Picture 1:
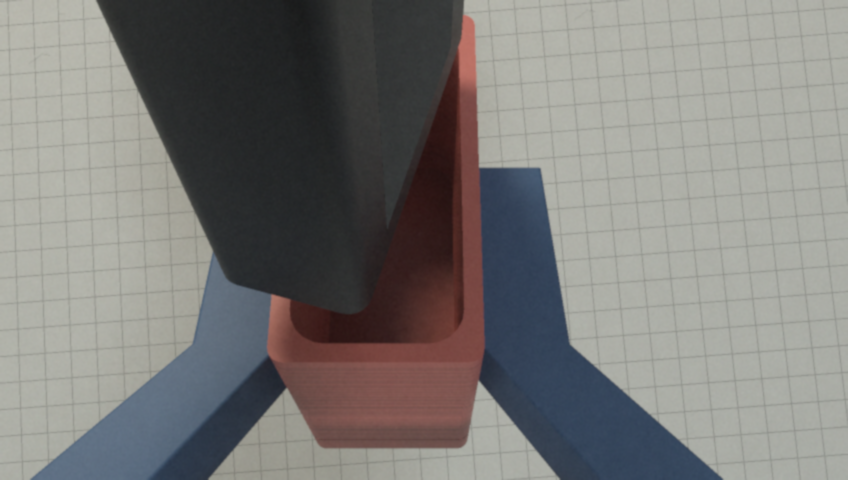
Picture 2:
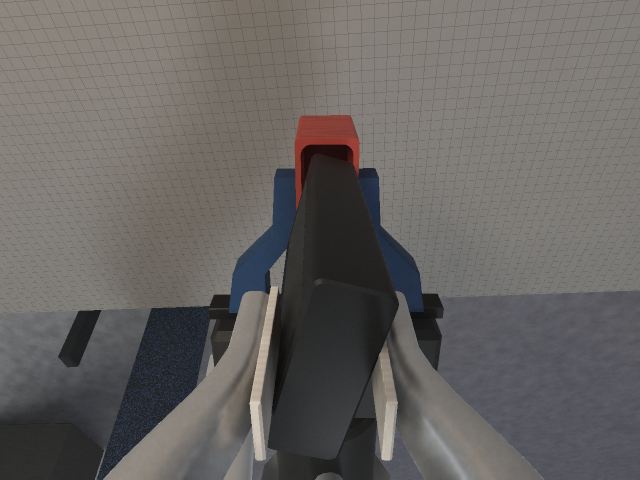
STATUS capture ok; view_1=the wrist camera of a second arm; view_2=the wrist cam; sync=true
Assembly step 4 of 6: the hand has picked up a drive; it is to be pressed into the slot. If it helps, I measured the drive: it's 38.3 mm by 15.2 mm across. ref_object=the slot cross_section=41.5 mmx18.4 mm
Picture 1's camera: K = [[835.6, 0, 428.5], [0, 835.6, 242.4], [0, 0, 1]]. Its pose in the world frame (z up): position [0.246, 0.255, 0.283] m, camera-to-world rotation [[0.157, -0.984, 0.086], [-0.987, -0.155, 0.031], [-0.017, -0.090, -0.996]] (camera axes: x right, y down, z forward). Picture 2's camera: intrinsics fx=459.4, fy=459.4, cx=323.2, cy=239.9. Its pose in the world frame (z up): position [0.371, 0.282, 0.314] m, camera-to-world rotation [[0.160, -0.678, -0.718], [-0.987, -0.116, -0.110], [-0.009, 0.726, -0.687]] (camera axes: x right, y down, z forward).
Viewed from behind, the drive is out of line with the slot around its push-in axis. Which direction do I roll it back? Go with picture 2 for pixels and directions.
Counterclockwise

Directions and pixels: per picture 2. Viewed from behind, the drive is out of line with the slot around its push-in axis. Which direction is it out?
Clockwise

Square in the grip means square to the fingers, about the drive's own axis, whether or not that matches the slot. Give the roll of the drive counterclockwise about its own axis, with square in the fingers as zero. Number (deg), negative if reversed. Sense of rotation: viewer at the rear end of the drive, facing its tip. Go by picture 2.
-16

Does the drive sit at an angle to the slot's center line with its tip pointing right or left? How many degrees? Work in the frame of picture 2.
1 deg left

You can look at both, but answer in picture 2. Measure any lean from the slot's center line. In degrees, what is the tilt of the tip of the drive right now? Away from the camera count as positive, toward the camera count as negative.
+2°

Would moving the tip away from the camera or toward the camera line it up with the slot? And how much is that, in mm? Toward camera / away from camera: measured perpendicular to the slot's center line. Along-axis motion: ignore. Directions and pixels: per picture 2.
0.6 mm toward

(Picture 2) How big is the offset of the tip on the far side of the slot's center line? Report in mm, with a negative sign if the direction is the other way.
0.6
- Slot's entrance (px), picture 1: (380, 170)
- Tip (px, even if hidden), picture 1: (352, 143)
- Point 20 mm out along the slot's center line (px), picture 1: (369, 59)
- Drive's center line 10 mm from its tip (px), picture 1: (344, 83)
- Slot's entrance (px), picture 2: (326, 200)
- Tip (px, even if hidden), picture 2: (319, 209)
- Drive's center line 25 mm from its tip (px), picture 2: (320, 237)
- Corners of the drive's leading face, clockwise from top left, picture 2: (314, 153), (354, 164), (324, 260), (287, 251)
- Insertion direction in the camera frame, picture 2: [-0.01, -0.44, 0.90]
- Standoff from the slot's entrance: 6.6 mm
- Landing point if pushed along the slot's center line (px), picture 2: (319, 202)
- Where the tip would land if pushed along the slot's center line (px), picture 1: (356, 175)

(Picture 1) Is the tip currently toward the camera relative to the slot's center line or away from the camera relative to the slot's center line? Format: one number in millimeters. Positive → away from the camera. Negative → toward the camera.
-0.3

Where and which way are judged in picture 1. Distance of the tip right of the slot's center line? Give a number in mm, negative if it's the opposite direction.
-2.8

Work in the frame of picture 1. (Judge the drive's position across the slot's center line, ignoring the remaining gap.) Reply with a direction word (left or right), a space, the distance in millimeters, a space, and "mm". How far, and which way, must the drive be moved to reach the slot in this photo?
right 2.8 mm
